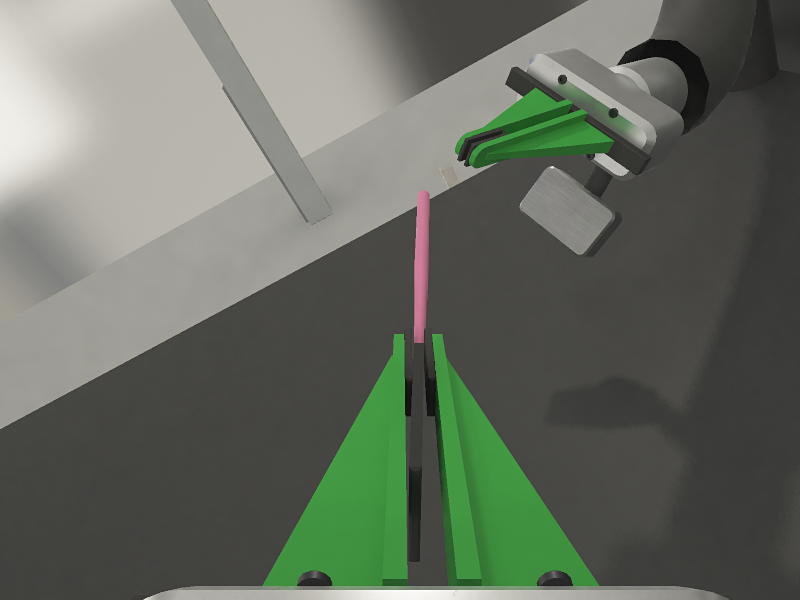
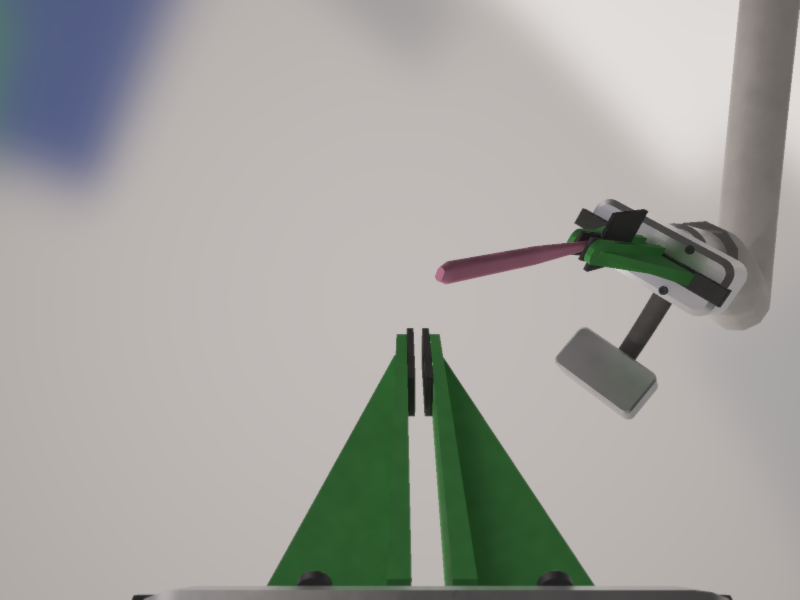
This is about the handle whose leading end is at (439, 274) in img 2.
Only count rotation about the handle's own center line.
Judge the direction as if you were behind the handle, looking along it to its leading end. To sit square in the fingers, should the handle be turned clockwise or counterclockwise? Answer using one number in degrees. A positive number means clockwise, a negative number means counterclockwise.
0.2
